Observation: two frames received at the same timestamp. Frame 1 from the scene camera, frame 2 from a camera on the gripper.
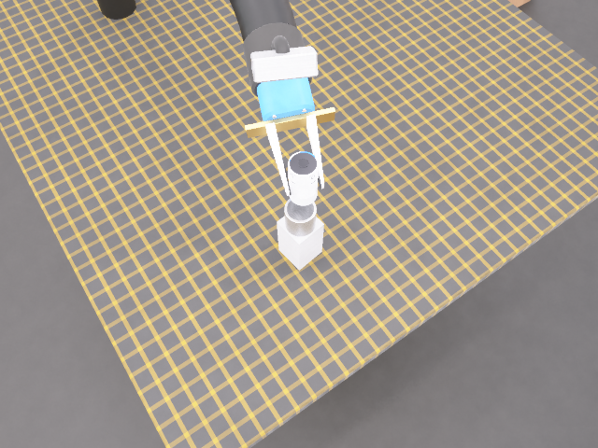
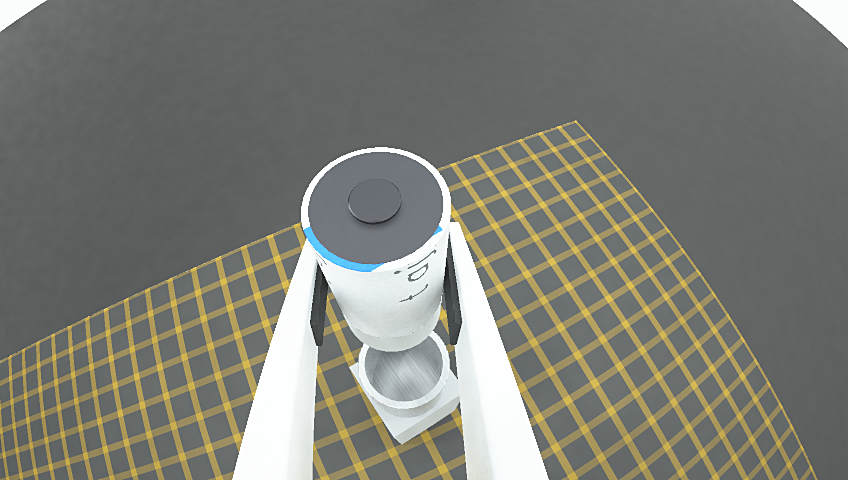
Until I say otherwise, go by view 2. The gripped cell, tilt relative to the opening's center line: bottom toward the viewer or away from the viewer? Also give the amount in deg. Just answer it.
Away, 0.2 degrees
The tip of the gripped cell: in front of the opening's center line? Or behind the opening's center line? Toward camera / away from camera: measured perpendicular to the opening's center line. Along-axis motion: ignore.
Behind
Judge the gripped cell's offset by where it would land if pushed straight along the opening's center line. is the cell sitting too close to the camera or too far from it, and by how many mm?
too far from the camera, 8.8 mm
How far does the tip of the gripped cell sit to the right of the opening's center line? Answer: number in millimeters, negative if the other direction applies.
-0.2
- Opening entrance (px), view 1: x=300, y=208
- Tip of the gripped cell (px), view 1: x=303, y=193
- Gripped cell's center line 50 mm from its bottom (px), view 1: x=303, y=169
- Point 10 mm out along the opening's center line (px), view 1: x=300, y=204
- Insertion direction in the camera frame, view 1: [0.00, 0.48, 0.88]
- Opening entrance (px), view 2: x=403, y=363
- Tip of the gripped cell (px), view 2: x=392, y=305
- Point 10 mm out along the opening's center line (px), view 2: x=402, y=357
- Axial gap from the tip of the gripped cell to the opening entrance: 48.4 mm
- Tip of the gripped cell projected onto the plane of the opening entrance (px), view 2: x=399, y=344
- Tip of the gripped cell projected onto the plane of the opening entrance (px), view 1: x=302, y=214
